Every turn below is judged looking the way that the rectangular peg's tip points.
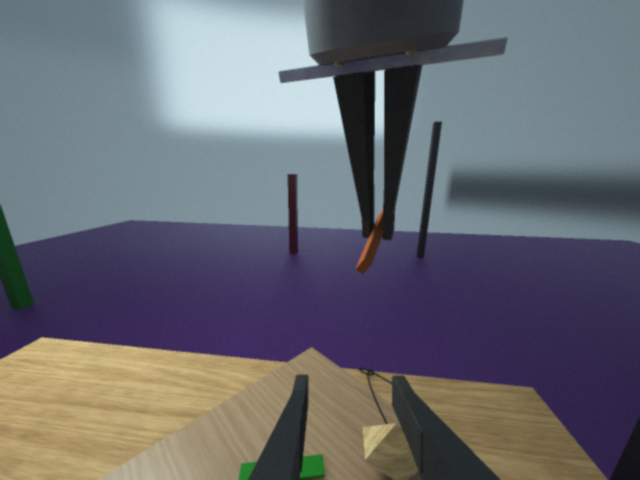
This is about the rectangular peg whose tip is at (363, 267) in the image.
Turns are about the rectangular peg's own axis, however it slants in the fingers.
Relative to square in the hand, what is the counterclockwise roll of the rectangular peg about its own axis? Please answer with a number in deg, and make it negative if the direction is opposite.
32

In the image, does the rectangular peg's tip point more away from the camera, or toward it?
Toward

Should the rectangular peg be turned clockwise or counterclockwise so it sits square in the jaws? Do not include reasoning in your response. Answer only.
Clockwise
